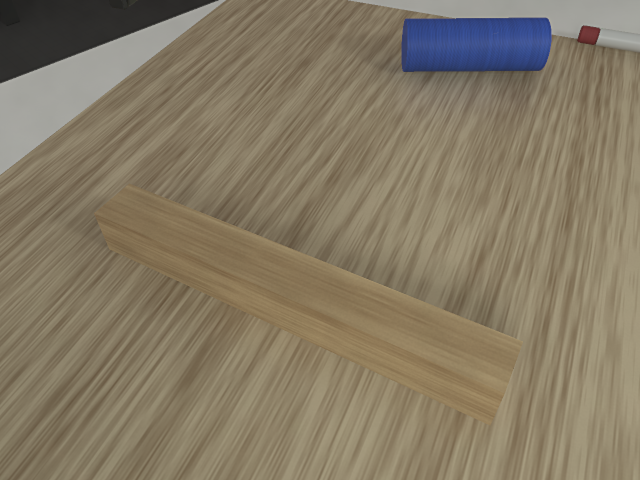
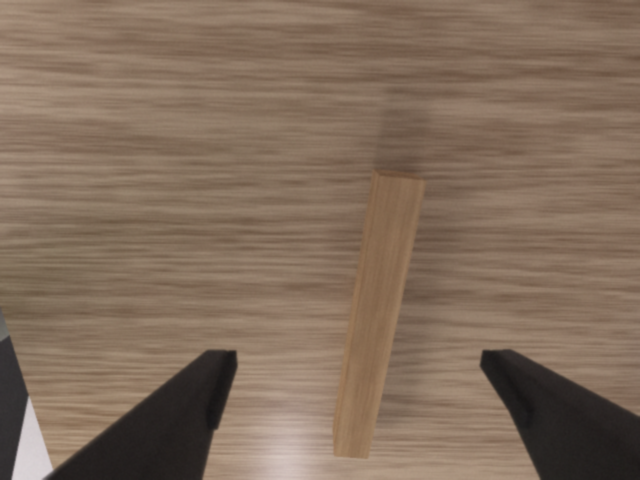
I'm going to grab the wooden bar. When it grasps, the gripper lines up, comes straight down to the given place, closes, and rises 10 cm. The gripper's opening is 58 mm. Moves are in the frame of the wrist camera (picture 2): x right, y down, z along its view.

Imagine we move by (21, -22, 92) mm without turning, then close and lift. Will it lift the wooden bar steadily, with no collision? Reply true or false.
true

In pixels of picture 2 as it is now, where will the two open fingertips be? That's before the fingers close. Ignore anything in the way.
(322, 251) and (438, 251)
